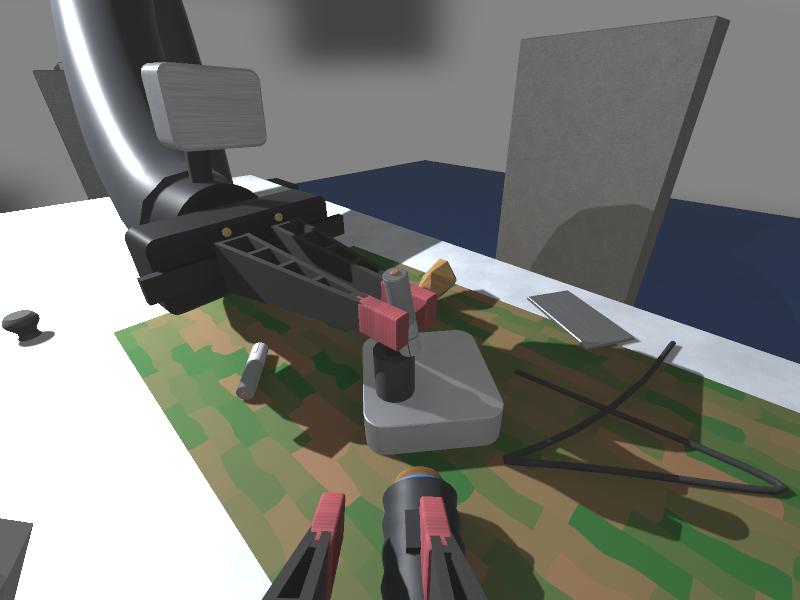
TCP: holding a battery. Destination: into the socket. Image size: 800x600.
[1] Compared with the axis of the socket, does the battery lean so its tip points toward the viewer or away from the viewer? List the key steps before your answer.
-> If it were straight, the battery would be seen about 53° from end-on
It's seen about 45° from end-on
Its top leans 53 - 45 = 8° toward the viewer, so its tip points away from the viewer
Answer: Away

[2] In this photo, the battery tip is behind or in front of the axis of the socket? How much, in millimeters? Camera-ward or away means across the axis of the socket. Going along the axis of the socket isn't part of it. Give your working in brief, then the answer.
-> Tip at [410, 349], socket at [393, 349]
Gap along the axis ≈ 3.9 mm
Pushed straight in, it lands at [410, 355]
Its miss has a component of 6.6 px toward the viewer
Scale that way ≈ 1.26 px/mm
Offset = 6.6 / 1.26 = 5.2 mm
Answer: 5.2 mm in front

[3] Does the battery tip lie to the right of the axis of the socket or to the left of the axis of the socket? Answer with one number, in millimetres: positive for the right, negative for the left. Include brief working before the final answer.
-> Tip at [410, 349], socket at [393, 349]
Gap along the axis ≈ 3.9 mm
Pushed straight in, it lands at [410, 355]
Its miss has a component of 16.4 px to the right
Scale that way ≈ 2.04 px/mm
Offset = 16.4 / 2.04 = 8.0 mm
Answer: +8.0

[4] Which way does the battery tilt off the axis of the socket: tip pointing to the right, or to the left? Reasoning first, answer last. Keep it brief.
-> Tip at [410, 349]
30 mm back along its center line: [400, 300]
If it were straight, that would be at [409, 294]
The difference has a component of 9.6 px to the left
At about 2.31 px/mm, that's 9.6 / 2.31 = 4.2 mm
Its top leans asin(4.2 / 30) = 8° that way, so its tip points to the right
Answer: Right

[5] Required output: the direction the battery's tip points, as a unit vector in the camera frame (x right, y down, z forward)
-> [0.16, 0.78, 0.61]

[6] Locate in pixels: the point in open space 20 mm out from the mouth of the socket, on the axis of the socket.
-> [392, 315]
